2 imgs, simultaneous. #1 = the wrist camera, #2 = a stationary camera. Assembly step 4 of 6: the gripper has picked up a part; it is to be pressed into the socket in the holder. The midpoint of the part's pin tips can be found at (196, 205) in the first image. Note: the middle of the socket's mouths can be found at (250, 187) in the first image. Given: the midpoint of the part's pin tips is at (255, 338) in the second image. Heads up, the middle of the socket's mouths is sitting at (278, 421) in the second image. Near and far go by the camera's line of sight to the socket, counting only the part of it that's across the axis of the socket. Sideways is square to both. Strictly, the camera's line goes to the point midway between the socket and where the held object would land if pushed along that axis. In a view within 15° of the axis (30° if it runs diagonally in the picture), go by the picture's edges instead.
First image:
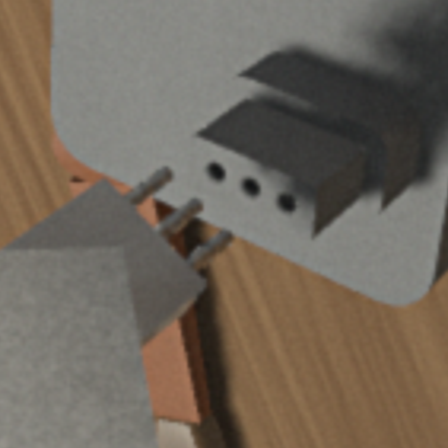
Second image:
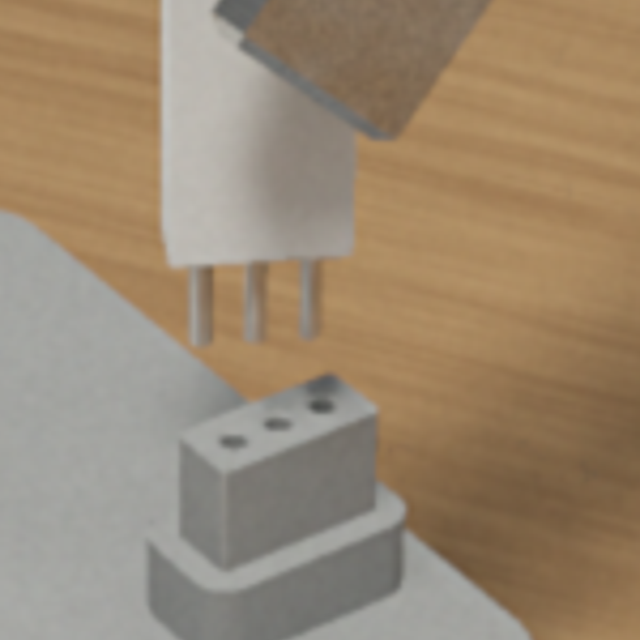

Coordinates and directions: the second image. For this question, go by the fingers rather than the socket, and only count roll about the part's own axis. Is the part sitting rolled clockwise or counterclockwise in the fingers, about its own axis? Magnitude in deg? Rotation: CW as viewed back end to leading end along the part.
clockwise, 28°

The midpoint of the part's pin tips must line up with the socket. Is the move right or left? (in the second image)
right

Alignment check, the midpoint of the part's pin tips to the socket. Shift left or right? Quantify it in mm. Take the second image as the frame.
right, 1.5 mm

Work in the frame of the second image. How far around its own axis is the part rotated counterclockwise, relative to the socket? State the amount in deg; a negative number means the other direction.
-28

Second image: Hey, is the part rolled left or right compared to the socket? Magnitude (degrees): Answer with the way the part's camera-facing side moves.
left, 28°

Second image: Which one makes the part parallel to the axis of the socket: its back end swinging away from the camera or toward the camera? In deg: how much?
0°
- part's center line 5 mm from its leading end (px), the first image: (160, 233)
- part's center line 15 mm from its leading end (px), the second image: (258, 132)
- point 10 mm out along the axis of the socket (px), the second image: (280, 290)
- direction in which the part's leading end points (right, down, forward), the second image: [0.00, 0.72, 0.69]
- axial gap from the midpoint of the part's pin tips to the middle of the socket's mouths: 6.3 mm
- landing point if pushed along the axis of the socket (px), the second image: (254, 419)
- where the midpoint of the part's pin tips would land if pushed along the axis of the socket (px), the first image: (240, 172)
